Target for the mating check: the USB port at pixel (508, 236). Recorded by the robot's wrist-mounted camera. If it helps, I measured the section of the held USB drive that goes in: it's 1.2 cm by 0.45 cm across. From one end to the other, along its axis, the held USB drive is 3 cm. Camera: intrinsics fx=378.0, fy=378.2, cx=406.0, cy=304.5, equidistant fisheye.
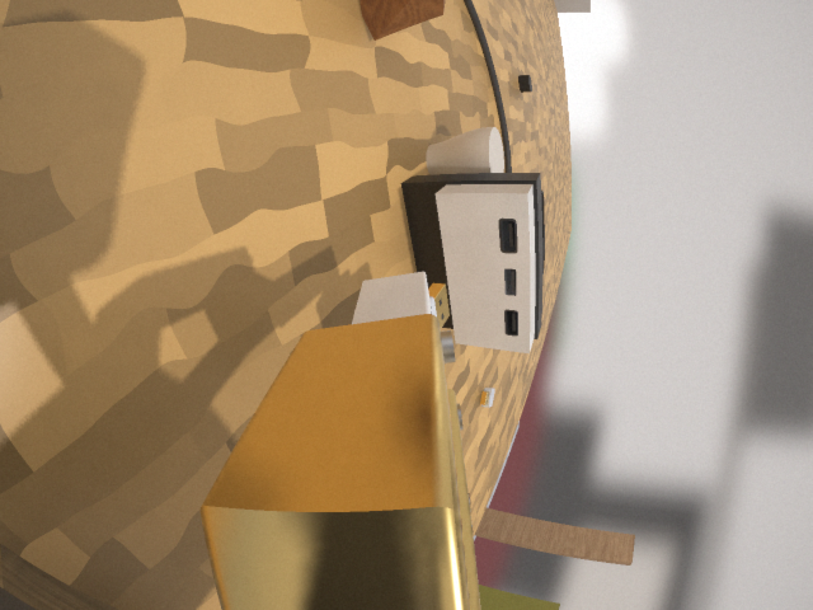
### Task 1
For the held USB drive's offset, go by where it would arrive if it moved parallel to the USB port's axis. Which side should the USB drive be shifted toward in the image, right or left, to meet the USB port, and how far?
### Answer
Right, 12.6 mm

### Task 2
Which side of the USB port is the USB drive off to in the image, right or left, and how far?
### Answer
Left, 12.6 mm

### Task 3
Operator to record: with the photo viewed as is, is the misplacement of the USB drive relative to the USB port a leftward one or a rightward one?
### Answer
Leftward

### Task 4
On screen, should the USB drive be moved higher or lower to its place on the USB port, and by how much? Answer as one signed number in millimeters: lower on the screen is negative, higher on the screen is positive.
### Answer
+9.2 mm

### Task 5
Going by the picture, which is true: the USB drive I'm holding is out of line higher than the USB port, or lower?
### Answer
lower

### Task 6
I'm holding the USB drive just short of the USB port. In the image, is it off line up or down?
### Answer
down
